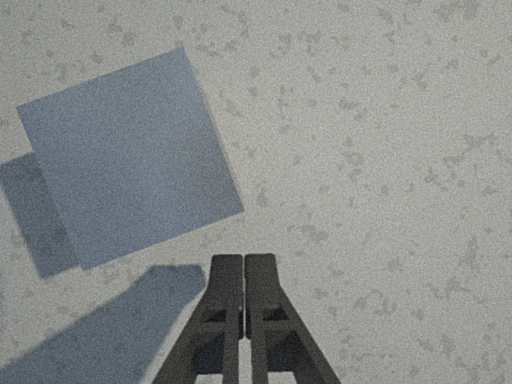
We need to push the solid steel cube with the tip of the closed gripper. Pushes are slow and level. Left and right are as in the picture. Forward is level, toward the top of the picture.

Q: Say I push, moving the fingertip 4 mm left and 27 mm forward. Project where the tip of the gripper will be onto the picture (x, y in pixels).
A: (230, 177)

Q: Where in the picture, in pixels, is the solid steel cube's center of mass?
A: (154, 162)

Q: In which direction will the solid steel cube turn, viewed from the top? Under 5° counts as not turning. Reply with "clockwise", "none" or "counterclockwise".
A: counterclockwise
